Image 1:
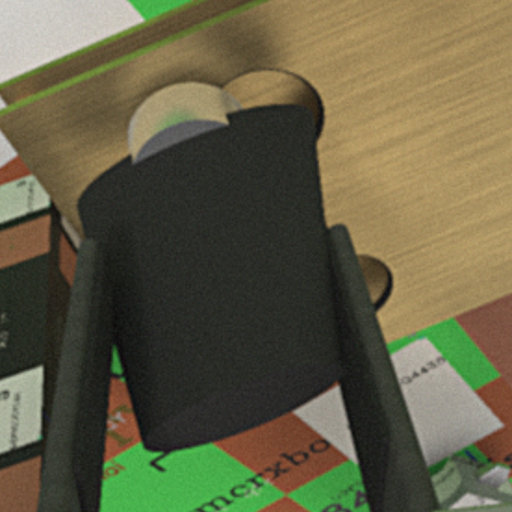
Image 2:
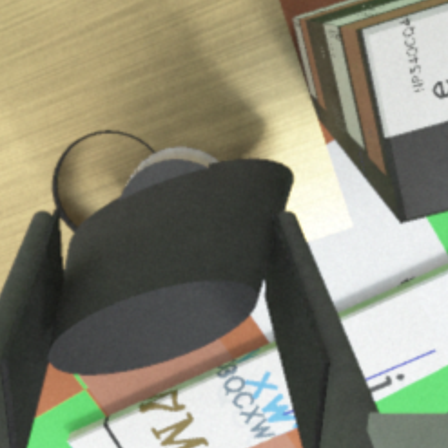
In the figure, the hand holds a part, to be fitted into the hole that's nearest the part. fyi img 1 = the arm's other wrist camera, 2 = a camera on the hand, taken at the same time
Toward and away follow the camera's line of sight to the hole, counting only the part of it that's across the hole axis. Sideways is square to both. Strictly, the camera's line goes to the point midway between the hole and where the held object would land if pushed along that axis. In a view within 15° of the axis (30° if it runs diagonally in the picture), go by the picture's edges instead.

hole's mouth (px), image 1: x=263, y=124
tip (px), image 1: x=189, y=132
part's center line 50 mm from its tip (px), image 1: x=229, y=343
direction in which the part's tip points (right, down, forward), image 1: [-0.21, -0.59, 0.78]
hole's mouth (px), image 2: x=111, y=190
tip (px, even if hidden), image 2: x=181, y=202
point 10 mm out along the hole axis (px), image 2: x=103, y=203
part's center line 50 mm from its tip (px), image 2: x=158, y=296
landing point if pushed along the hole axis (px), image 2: x=181, y=199
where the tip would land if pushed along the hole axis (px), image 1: x=187, y=125
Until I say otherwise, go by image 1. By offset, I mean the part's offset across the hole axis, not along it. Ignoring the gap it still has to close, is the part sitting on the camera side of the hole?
Yes
